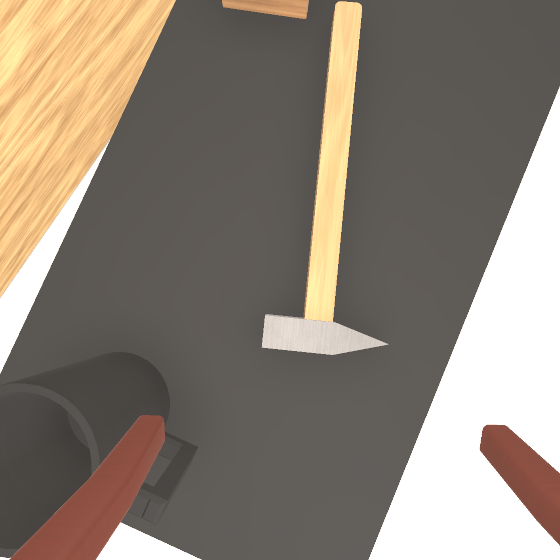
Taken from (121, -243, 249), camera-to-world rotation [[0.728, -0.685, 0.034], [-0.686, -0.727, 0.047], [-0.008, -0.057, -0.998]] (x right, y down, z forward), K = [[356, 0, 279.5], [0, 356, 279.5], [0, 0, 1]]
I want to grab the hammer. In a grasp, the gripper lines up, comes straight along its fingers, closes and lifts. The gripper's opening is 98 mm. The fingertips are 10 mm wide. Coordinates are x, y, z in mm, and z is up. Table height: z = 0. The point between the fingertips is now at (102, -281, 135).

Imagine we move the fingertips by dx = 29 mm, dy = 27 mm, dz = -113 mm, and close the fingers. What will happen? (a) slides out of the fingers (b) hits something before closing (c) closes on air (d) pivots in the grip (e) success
c
